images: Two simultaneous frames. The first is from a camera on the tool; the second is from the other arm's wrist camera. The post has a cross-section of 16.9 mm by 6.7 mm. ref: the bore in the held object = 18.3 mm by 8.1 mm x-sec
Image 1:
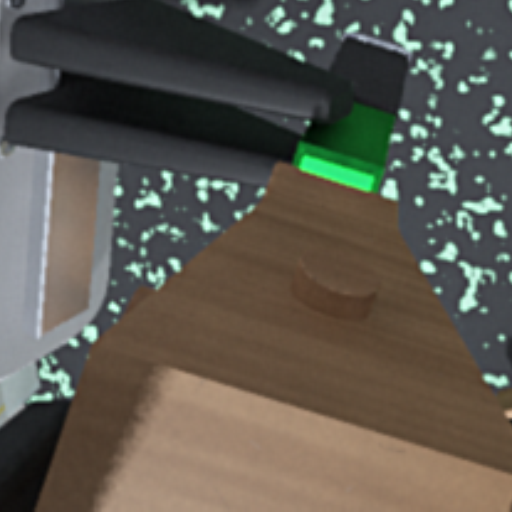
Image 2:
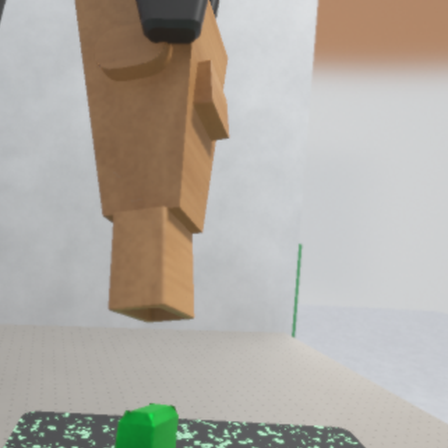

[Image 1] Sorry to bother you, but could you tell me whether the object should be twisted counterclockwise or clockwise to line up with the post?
Counterclockwise
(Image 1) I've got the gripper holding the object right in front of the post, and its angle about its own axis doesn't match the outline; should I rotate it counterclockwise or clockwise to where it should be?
Rotate it 2° counterclockwise.
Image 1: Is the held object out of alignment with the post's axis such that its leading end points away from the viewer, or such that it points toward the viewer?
away
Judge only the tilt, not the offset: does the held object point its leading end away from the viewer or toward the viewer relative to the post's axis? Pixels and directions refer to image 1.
away
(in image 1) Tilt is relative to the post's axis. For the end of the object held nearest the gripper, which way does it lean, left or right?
right
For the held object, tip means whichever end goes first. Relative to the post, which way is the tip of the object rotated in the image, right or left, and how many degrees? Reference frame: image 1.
Left, 3 degrees
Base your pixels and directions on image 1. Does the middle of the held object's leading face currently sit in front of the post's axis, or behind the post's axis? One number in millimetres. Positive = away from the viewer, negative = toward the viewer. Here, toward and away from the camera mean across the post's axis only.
-1.8
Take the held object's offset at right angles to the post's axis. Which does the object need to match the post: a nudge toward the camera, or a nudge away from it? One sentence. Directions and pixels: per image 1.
It needs a nudge away from the camera.
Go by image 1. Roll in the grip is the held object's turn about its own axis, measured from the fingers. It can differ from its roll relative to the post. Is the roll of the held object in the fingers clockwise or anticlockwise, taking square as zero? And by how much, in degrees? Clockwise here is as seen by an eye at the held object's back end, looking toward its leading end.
clockwise, 18 degrees
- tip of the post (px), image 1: [336, 174]
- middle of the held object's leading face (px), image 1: [327, 211]
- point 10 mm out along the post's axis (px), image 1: [327, 201]
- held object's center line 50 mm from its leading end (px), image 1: [293, 399]
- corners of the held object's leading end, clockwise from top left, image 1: [277, 160], [399, 200], [377, 263], [255, 223]
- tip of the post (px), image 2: [151, 407]
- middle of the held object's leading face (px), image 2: [154, 315]
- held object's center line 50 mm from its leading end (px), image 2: [157, 106]
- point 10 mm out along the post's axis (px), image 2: [158, 350]
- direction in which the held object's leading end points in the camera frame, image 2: [0.04, 0.89, -0.46]
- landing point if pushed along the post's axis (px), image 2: [143, 406]
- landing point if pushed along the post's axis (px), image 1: [341, 166]
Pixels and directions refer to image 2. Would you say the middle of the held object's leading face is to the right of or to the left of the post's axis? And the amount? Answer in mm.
left, 1.6 mm
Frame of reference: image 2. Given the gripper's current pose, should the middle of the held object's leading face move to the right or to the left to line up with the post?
right
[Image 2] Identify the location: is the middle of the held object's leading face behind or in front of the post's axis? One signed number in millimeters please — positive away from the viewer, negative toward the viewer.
1.0
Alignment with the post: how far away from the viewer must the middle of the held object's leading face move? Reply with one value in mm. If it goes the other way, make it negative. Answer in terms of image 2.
-1.0
